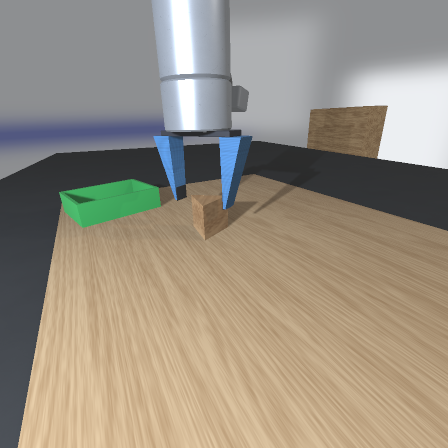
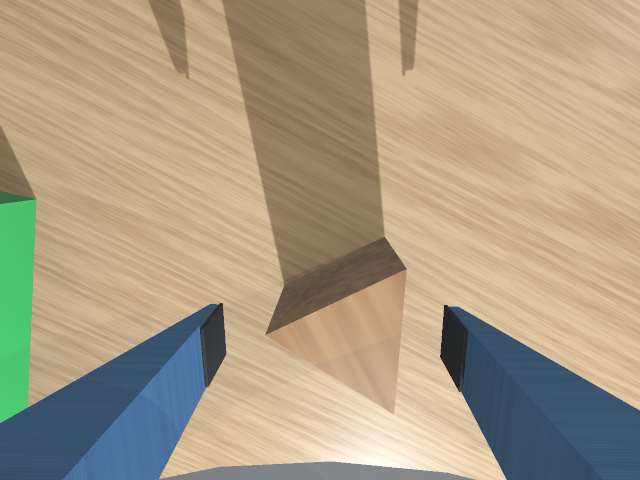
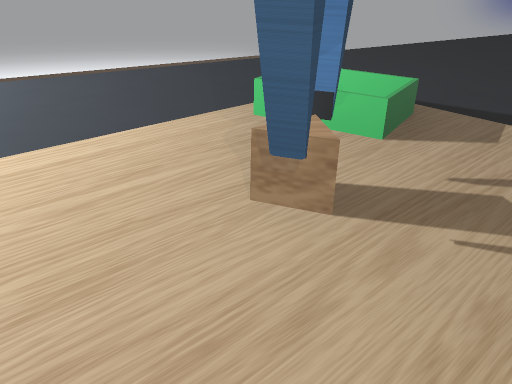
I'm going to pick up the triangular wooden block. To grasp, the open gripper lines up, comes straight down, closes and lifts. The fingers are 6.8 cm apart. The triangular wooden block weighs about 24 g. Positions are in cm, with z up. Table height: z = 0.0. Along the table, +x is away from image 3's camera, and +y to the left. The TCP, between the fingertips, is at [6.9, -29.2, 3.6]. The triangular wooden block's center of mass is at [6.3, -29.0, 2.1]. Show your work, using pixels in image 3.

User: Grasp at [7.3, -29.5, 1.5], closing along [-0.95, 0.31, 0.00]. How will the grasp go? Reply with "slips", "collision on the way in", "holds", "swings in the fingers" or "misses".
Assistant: Open fingertips: [291, 190] and [317, 148]
Their height above the table: 1.5 cm
Way in: clear.
The fingers overlap it by 2.7 cm from their tips.
Width at the pads: 3.9 cm
Once gripped, the pads press on it head-on.
Weight: about 24 g
Center of mass: [299, 163], 0.6 cm horizontally from the middle of where it's gripped
The pads can hold that.
Answer: holds
